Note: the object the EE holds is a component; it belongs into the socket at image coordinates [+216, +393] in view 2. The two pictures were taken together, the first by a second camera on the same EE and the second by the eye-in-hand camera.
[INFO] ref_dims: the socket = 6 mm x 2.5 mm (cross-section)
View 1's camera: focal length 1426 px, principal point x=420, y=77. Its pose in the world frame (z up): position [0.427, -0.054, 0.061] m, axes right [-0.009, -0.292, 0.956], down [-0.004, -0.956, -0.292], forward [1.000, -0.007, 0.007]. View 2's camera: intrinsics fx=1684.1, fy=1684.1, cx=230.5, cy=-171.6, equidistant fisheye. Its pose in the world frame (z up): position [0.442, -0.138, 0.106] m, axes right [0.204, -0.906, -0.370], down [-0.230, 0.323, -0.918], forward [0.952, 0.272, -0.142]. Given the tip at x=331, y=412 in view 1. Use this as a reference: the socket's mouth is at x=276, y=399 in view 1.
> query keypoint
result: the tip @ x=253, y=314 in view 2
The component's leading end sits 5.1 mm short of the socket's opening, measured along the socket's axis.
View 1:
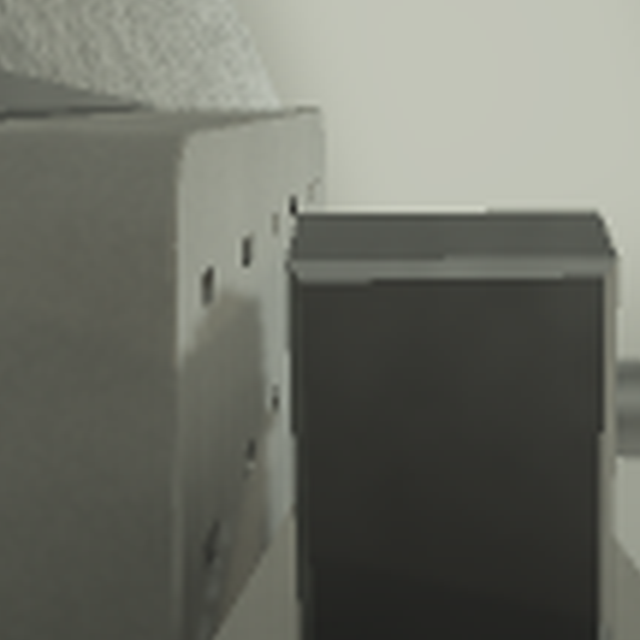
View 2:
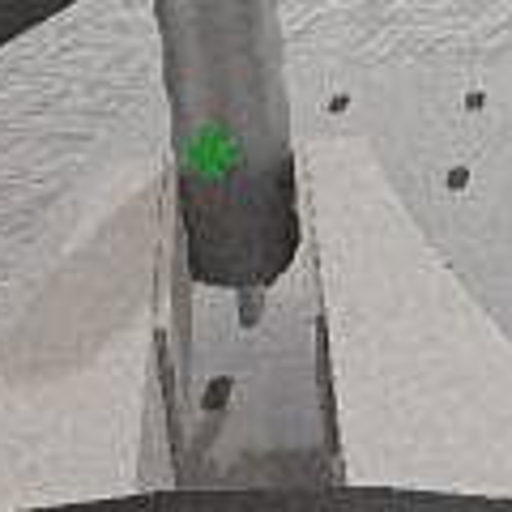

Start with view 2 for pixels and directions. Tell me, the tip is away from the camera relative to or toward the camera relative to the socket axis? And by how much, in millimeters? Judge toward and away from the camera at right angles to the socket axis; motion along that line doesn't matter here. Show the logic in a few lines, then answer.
View 2: tip at x=253, y=314, socket at x=216, y=393
View 1: tip at x=331, y=412, socket at x=276, y=399
Let g be the gap along the axis, d the offset away from view 2's camera, and s the offset to the right in view 2
s ≈ 4.2 mm
In view 2 it looks 6.8 mm out along the axis: 0.85 g + 0.52 d - 0.01 s = 6.8
In view 1 it looks 5.7 mm out along the axis: 1.0 g + 0.09 d + 0.05 s = 5.7
Solving: g = 5.0 mm, d = 4.9 mm
Answer: Away, 4.9 mm
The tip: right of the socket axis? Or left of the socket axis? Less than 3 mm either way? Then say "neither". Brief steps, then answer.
Tip at x=253, y=314, socket at x=216, y=393
Gap along the axis ≈ 5.1 mm
Pushed straight in, it lands at x=259, y=361
Its miss has a component of 46.1 px right
Scale that way ≈ 10.95 px/mm
Offset = 46.1 / 10.95 = 4.2 mm
Answer: Right
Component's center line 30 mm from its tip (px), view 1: x=621, y=407
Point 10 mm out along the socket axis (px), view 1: x=377, y=397
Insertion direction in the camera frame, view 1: [-1.00, 0.01, 0.00]
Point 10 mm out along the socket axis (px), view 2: x=204, y=298
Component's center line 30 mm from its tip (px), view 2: x=218, y=7
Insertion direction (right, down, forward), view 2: [0.10, 0.97, 0.22]
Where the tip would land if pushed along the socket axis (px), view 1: x=282, y=413
